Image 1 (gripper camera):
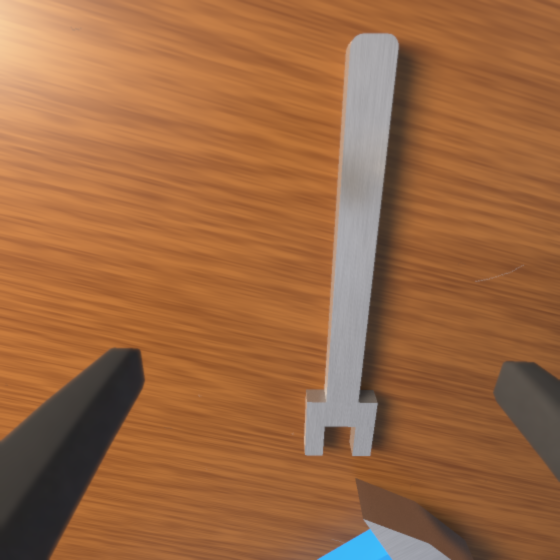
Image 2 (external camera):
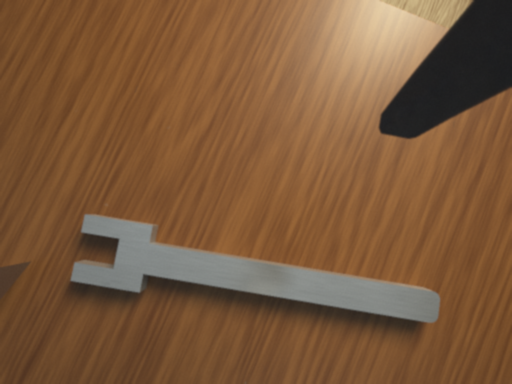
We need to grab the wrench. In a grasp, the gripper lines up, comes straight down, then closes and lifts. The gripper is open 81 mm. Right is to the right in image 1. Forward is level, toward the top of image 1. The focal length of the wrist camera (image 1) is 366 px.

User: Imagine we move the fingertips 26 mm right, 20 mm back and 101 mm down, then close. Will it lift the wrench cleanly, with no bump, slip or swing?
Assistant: Yes.

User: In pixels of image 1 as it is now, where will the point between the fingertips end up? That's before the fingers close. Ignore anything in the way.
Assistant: (352, 276)

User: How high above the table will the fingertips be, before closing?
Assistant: 7 mm

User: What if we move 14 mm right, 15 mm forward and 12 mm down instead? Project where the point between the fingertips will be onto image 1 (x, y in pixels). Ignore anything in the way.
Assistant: (375, 290)

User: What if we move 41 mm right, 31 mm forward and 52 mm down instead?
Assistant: (437, 191)
